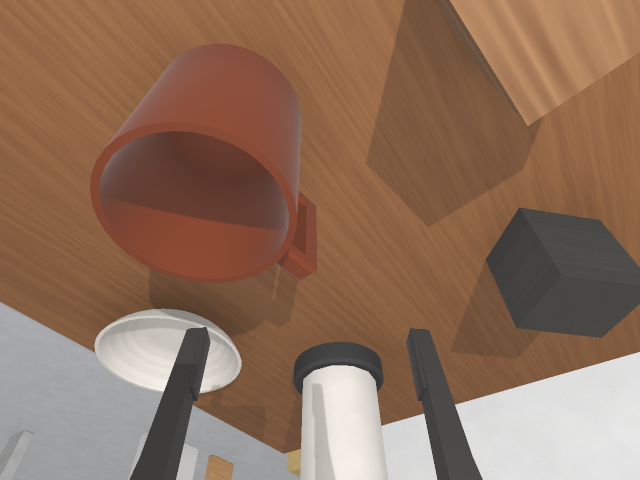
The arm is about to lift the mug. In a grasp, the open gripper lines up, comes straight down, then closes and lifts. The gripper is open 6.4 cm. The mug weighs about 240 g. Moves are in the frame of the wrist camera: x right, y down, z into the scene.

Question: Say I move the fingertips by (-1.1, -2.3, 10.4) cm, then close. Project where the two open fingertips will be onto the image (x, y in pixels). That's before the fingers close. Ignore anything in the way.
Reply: (239, 251) and (350, 252)

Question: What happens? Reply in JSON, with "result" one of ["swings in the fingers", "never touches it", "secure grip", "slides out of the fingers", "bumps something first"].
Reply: {"result": "slides out of the fingers"}
